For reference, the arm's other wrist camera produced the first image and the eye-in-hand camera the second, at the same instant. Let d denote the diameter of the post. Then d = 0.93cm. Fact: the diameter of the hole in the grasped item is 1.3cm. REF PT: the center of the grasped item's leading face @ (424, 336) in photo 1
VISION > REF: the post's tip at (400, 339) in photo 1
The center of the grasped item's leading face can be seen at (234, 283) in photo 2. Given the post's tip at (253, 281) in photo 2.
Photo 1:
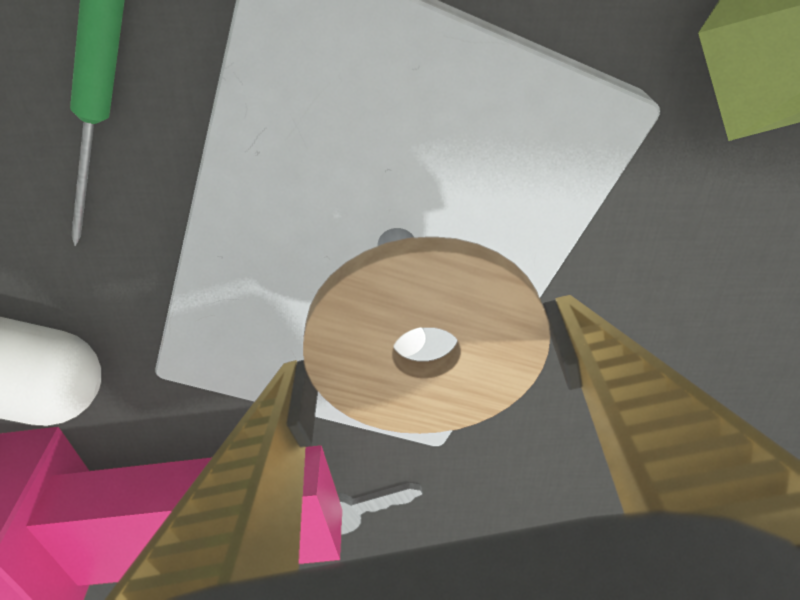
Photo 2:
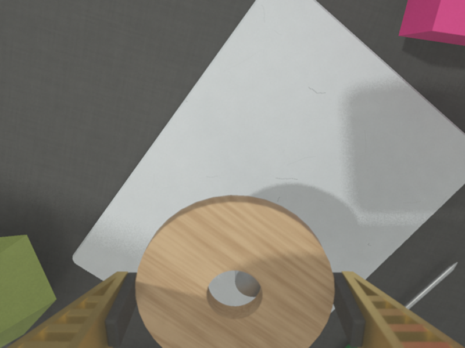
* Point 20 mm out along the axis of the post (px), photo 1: (404, 415)
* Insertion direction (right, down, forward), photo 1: [-0.02, -0.60, 0.80]

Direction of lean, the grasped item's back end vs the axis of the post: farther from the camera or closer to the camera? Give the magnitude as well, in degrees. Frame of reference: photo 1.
Farther, 2°

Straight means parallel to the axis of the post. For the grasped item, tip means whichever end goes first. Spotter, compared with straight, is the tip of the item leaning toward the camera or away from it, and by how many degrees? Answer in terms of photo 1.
Toward the camera, 2°
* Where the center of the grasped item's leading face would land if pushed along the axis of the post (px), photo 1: (424, 333)
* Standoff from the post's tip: 0.9 mm
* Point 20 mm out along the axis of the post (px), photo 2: (259, 341)
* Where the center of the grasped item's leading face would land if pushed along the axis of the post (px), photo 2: (234, 281)

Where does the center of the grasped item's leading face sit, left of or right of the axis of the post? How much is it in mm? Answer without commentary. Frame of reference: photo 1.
Right, 4.6 mm

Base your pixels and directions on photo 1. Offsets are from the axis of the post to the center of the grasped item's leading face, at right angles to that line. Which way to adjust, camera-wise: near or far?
Far.
